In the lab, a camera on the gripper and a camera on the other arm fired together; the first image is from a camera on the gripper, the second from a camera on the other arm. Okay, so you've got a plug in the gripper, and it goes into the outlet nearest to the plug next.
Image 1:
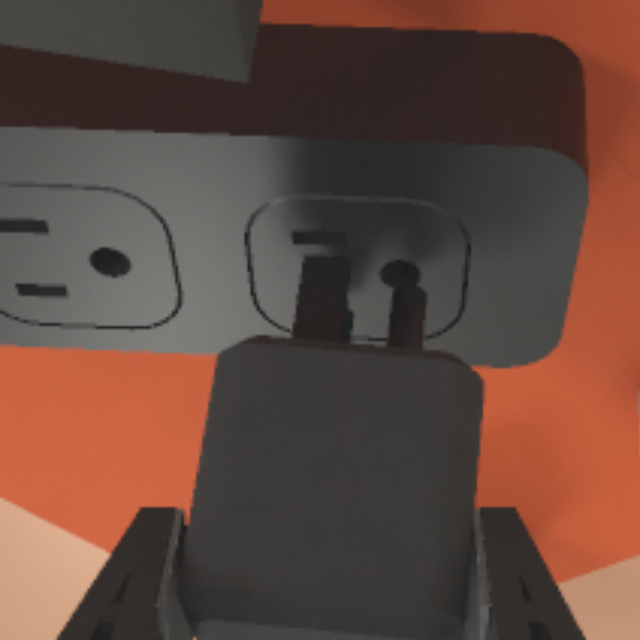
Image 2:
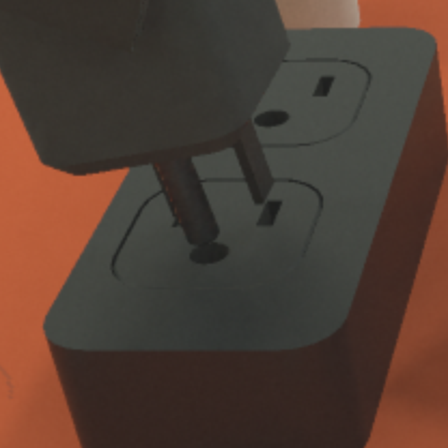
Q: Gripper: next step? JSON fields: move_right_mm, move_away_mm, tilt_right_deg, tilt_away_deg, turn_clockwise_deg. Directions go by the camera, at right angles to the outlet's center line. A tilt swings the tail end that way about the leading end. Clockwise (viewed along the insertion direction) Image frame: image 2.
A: {"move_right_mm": 0.1, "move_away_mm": 1.6, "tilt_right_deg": 8, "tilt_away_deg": -6, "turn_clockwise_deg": 0}
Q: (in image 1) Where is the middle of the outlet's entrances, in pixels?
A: x=357, y=273
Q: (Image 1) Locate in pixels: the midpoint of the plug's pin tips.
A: x=367, y=287
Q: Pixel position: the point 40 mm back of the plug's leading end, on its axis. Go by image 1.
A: x=333, y=560
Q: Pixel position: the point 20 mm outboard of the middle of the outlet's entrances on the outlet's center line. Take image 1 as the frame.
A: x=348, y=387
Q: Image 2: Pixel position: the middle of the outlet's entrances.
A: x=219, y=231
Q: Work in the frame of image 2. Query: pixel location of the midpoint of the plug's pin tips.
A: x=215, y=219
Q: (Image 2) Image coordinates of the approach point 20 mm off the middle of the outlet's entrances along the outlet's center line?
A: x=191, y=108
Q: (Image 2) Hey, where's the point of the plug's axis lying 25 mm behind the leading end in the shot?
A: x=152, y=58
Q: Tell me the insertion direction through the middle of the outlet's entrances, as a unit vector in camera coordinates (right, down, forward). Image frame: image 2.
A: [0.06, 0.76, 0.64]
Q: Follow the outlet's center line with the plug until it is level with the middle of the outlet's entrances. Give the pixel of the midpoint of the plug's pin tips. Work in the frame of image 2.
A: x=220, y=237
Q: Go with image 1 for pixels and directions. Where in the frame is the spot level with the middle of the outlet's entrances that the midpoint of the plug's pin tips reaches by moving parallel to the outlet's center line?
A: x=368, y=271
